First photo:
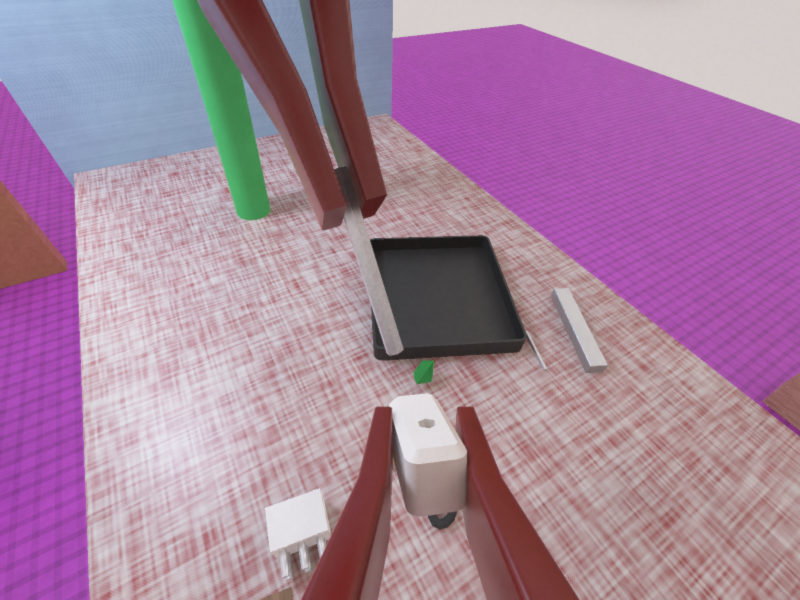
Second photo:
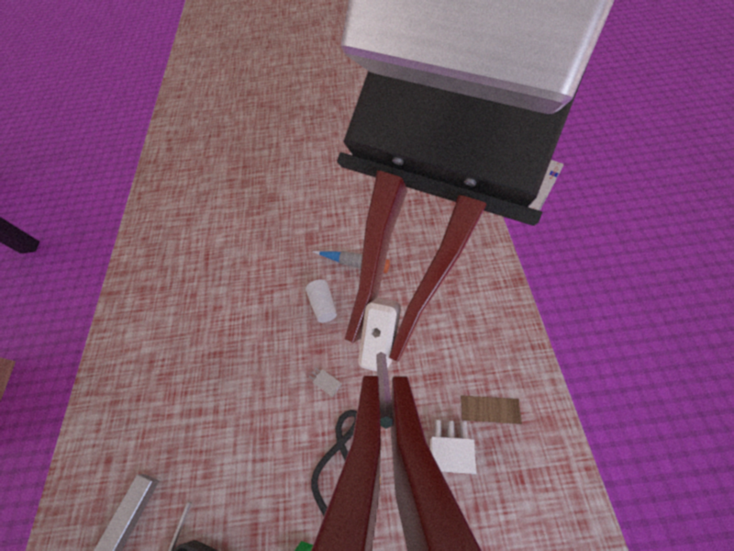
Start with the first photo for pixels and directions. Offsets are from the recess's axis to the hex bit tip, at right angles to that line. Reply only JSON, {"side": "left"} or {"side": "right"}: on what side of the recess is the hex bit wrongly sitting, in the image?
{"side": "left"}
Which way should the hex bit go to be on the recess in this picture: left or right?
right
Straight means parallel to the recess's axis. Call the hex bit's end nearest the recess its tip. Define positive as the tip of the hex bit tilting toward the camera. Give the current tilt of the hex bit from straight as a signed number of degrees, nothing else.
-2
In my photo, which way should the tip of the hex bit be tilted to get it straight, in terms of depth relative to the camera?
Toward the camera
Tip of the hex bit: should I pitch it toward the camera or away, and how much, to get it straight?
Toward, 2°
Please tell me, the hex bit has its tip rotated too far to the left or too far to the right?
Too far to the right.
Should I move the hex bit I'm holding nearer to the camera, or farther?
I should move it nearer.
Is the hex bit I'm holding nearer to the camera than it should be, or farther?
It's farther than it should be.
